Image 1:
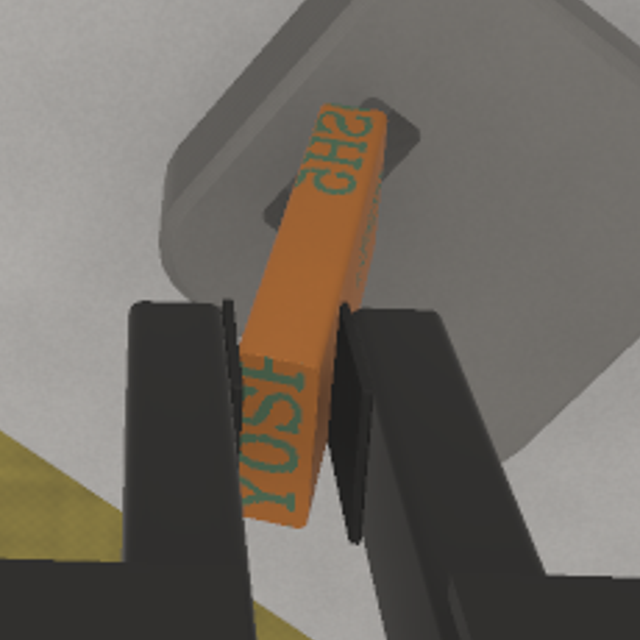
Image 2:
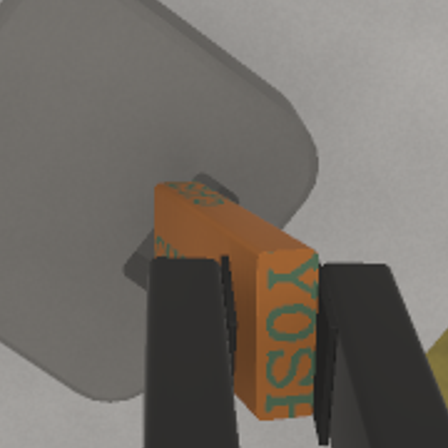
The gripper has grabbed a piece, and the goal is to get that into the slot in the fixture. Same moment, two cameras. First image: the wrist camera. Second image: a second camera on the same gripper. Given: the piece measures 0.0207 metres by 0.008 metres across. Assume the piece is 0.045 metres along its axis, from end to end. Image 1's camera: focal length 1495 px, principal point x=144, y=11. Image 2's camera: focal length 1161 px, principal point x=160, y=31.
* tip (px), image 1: x=347, y=179
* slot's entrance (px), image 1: x=340, y=176
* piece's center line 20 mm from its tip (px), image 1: x=318, y=280
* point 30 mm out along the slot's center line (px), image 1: x=361, y=304
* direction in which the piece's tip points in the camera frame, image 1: [0.27, -0.45, 0.85]
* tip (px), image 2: x=177, y=246
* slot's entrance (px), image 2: x=180, y=236
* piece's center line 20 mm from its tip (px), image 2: x=218, y=279
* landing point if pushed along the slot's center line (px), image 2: x=176, y=240
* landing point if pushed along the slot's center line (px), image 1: x=346, y=171
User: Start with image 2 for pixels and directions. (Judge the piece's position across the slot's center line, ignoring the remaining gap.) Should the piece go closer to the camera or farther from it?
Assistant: Closer
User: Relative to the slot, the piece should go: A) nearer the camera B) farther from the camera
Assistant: A
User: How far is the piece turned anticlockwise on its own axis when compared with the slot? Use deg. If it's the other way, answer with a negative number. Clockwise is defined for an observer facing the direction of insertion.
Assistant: 35.7
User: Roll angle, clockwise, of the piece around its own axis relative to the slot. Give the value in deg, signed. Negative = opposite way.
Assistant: -35.7
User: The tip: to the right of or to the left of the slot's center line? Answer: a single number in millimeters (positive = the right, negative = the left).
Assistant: -1
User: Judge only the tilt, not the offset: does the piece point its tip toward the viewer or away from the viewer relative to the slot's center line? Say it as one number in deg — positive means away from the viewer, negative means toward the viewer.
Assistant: 6.0
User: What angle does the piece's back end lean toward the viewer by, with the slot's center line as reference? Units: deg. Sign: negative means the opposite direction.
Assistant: 6.0
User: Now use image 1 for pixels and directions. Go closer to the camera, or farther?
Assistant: Farther.
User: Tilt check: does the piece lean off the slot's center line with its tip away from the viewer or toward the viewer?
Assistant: toward
